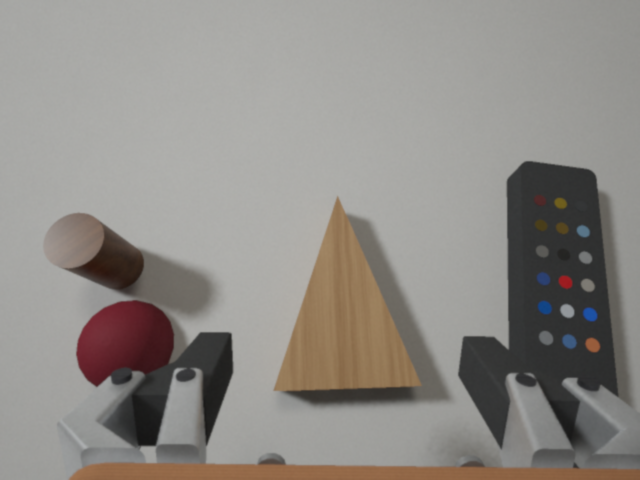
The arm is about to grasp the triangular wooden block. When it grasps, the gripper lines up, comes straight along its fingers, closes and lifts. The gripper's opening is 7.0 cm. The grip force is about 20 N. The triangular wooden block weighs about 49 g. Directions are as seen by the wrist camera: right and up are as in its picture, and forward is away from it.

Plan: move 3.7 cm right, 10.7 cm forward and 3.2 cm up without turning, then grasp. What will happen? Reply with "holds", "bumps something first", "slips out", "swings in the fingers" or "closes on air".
bumps something first

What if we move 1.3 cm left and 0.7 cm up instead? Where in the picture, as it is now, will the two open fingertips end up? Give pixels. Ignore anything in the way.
(190, 329) and (417, 333)

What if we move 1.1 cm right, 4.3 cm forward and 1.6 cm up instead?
(283, 284) and (449, 287)

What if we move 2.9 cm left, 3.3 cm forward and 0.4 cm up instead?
(177, 318) and (356, 321)

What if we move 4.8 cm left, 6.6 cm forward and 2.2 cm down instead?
(163, 358) and (310, 360)
